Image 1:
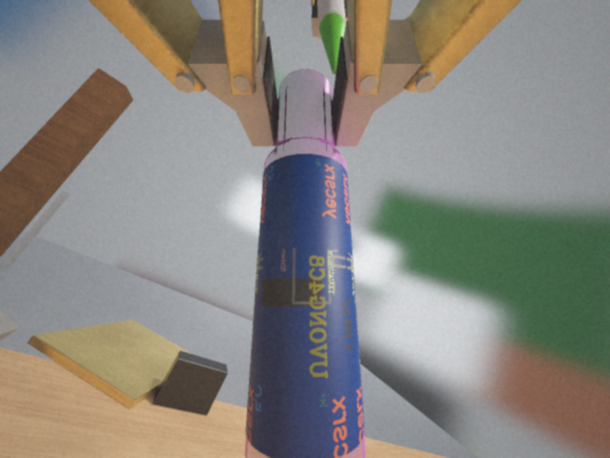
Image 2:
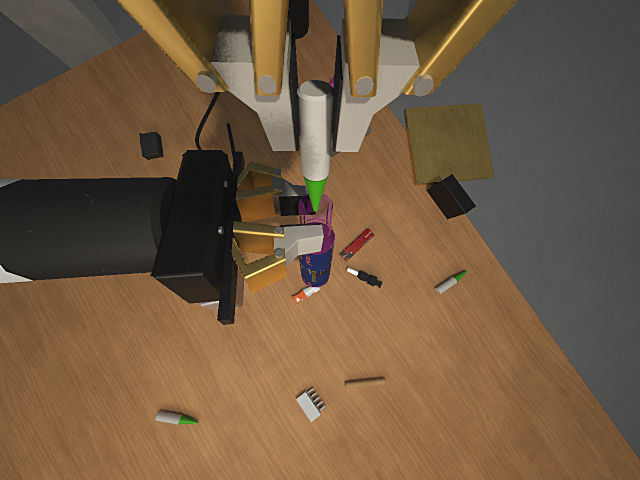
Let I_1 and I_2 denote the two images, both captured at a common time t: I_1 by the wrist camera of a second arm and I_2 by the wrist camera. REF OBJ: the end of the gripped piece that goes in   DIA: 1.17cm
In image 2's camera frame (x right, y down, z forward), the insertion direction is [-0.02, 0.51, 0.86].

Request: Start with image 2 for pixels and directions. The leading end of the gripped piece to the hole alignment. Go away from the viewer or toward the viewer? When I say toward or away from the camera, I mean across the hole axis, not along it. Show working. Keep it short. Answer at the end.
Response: Image 2: leading end at (315, 210), hole at (315, 204)
Image 1: leading end at (334, 71), hole at (305, 94)
Let g be the gap along the axis, d the offset away from image 2's camera, and s the offset to the right in image 2
s ≈ -0.1 mm
In image 2 it looks -2.8 mm out along the axis: 0.64 g + 0.77 d = -2.8
In image 1 it looks 12.4 mm across the axis (right is positive): -0.99 d + 0.11 s = 12.4
Solving: g = 10.7 mm, d = -12.5 mm
So: away
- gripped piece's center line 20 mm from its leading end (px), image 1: (332, 38)
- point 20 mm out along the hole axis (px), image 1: (305, 59)
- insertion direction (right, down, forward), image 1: [0.00, 0.95, -0.31]
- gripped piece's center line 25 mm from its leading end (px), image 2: (315, 175)
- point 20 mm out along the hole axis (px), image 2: (315, 181)
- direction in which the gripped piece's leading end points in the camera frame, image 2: [-0.02, 0.52, 0.86]
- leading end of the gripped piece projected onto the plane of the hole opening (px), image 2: (315, 221)
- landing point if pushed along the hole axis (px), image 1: (336, 91)
